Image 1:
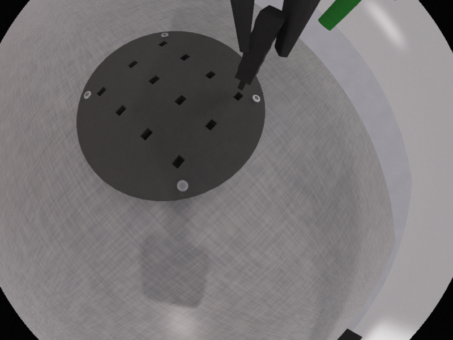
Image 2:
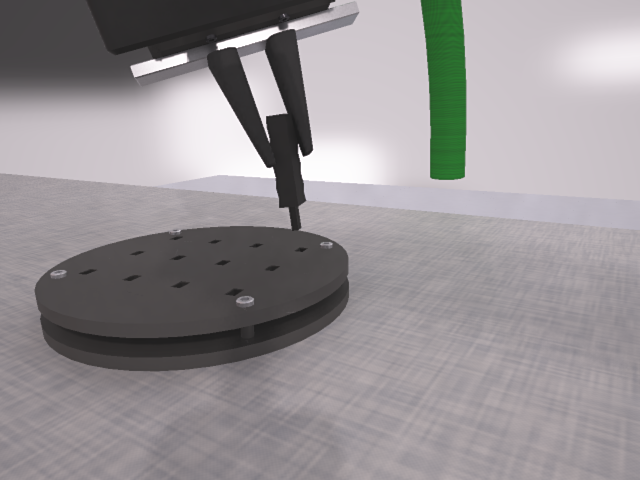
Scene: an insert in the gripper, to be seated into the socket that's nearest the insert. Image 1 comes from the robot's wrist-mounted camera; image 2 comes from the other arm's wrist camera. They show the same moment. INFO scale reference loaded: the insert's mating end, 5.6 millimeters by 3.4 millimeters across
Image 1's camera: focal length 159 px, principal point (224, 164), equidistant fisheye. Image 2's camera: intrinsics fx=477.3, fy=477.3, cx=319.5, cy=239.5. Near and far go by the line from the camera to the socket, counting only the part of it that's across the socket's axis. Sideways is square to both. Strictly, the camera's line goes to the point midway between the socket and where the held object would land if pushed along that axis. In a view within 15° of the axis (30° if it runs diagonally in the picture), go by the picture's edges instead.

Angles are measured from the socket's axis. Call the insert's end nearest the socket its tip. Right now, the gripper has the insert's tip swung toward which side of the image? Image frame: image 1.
Right
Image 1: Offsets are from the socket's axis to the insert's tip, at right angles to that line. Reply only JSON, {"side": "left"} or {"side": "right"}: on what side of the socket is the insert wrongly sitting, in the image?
{"side": "left"}
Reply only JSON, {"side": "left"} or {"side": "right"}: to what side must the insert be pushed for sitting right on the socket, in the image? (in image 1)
{"side": "right"}
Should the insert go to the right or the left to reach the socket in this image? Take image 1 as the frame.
The right
